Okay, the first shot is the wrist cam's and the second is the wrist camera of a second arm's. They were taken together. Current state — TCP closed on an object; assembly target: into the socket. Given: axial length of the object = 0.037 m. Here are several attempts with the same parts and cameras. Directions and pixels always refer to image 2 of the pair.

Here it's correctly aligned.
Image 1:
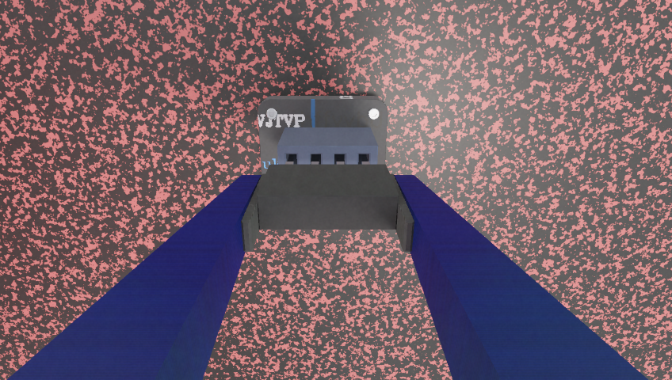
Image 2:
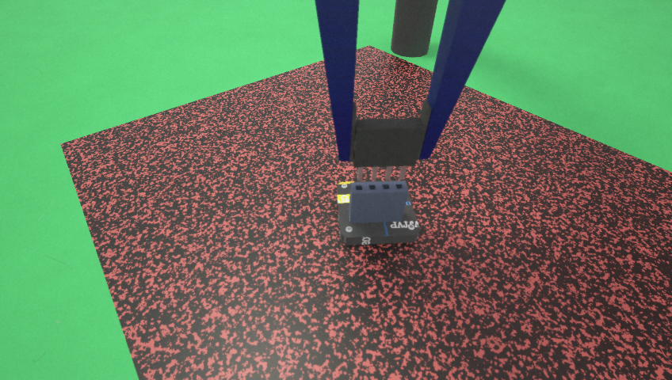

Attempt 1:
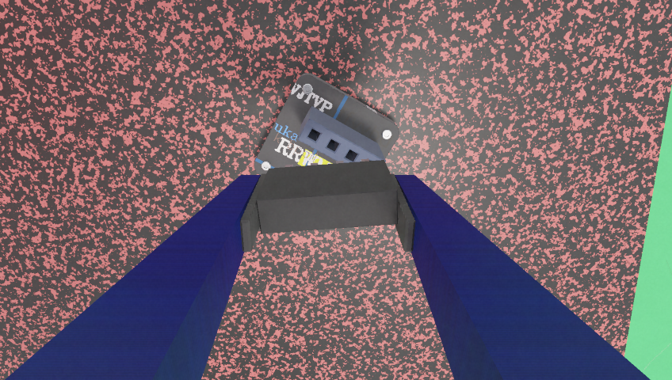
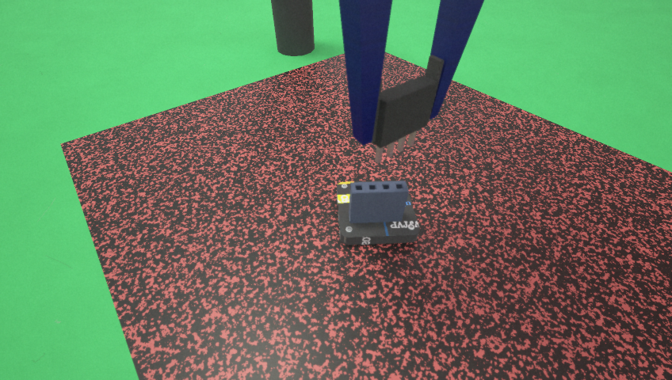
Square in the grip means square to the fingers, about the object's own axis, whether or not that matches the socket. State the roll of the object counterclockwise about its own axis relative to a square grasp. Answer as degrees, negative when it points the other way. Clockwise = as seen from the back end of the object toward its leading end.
4
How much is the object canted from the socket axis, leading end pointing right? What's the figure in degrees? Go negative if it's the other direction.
0
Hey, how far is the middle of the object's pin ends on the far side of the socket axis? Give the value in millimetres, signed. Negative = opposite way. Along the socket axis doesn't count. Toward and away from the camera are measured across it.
2.8
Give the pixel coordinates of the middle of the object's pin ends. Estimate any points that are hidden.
(394, 152)
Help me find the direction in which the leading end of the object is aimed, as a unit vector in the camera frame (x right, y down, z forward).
[-0.01, 0.71, 0.71]
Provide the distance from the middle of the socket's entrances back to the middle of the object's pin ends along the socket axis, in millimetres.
23.6 mm

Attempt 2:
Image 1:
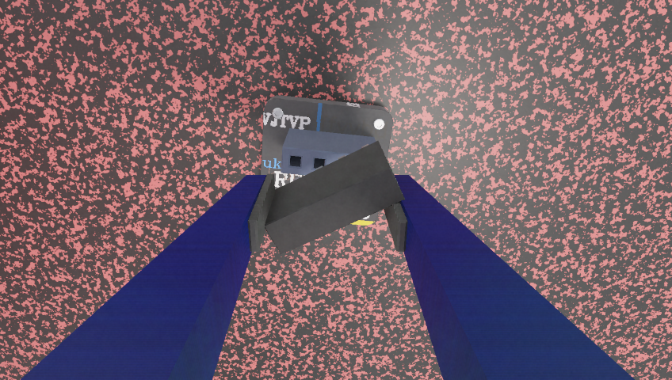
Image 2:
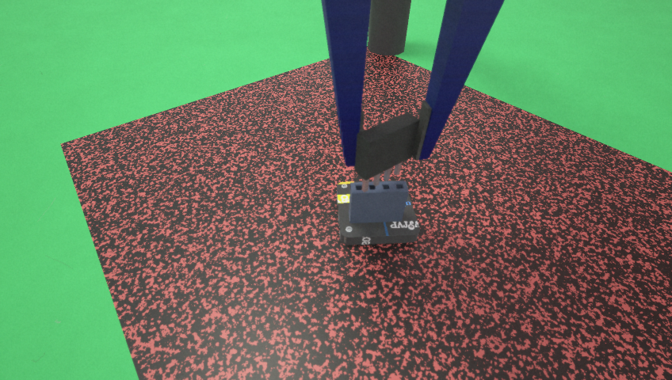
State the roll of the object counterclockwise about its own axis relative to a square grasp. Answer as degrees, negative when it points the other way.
26
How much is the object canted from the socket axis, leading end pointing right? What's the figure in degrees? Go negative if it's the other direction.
0
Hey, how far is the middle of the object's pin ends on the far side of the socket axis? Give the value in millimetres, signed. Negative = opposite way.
-1.9
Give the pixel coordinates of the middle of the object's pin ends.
(381, 181)
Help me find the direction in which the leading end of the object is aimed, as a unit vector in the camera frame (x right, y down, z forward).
[-0.01, 0.71, 0.71]
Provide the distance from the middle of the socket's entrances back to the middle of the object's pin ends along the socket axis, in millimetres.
5.8 mm

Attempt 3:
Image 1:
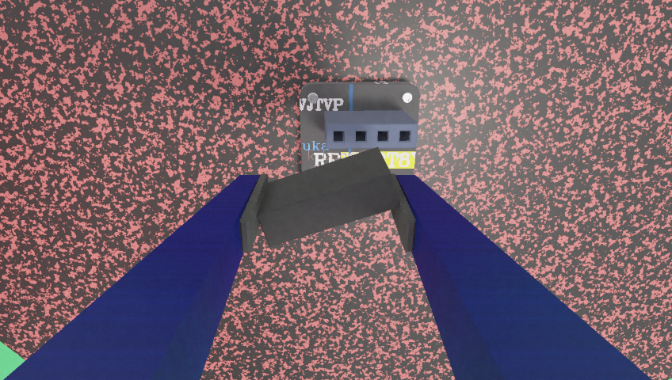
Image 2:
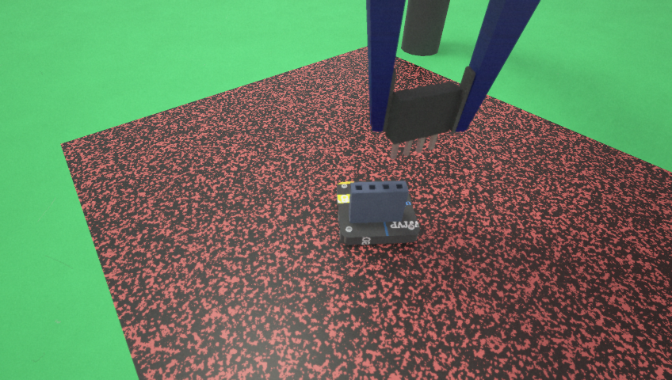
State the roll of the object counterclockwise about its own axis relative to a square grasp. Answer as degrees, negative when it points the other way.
19
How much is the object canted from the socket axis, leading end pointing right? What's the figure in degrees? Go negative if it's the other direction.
-1
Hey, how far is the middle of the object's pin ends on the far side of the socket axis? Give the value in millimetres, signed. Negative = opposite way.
9.5
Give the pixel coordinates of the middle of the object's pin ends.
(412, 152)
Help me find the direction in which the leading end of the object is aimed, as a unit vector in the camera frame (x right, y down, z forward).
[-0.03, 0.70, 0.71]
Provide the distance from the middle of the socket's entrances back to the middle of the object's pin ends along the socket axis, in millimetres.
20.7 mm

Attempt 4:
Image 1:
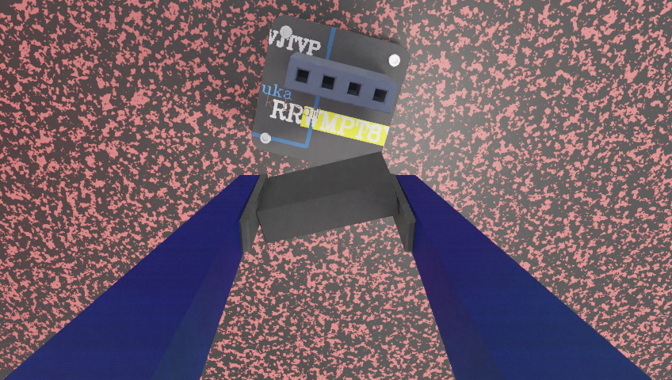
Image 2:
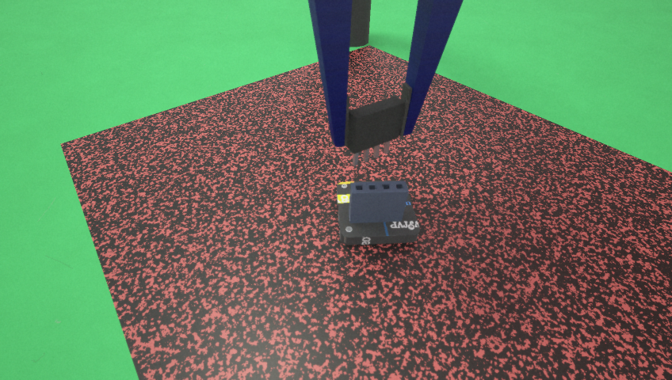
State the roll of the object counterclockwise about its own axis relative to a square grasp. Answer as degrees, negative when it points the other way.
14
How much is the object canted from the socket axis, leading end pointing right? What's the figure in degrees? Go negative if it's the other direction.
0
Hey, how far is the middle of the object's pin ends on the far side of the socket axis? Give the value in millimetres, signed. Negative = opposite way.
23.5
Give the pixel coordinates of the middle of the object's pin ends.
(370, 158)
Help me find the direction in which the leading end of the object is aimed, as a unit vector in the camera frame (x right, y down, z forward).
[-0.01, 0.71, 0.71]
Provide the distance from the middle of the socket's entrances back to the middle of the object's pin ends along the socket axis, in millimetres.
1.2 mm
